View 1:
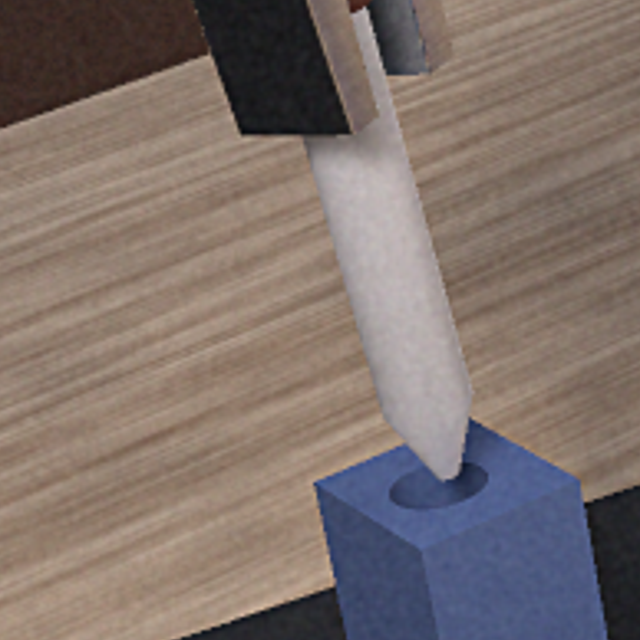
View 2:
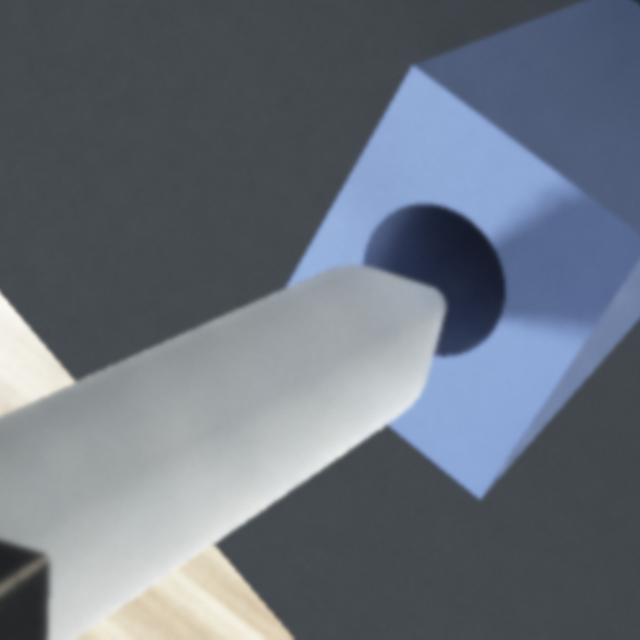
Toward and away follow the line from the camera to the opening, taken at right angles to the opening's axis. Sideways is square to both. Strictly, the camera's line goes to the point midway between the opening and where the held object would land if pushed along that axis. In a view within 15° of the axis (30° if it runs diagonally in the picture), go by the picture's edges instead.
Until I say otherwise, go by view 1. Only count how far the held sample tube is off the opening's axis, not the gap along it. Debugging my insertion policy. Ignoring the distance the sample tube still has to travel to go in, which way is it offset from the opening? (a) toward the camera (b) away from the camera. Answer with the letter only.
a

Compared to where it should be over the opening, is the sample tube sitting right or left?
right

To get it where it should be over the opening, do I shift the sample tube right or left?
left

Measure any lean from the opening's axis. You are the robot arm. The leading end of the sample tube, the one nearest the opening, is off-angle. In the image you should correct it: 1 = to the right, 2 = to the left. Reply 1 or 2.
2
